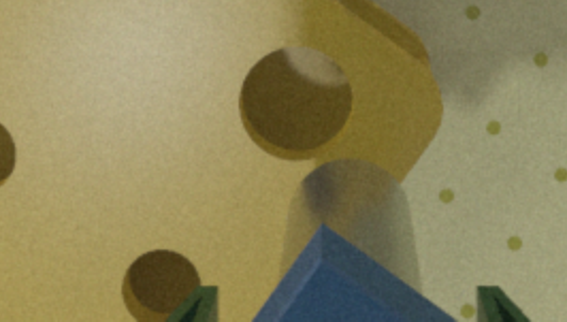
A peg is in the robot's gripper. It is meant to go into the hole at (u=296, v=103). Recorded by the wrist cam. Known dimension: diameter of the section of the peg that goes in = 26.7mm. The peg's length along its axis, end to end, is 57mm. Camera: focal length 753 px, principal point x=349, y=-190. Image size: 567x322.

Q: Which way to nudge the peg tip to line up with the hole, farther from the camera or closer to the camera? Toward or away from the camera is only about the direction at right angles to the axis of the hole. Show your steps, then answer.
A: Leading end at x=349, y=220, hole at x=296, y=103
Gap along the axis ≈ 17.0 mm
Pushed straight in, it lands at x=349, y=181
Its miss has a component of 73.0 px farther from the camera
Scale that way ≈ 4.21 px/mm
Offset = 73.0 / 4.21 = 17.3 mm
Answer: closer

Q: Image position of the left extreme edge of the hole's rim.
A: x=239, y=99

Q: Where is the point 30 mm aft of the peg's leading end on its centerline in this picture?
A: x=349, y=312

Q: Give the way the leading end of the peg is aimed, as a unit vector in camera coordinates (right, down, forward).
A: [0.00, 0.00, 1.00]

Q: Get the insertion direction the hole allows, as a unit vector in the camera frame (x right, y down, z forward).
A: [0.00, 0.00, 1.00]
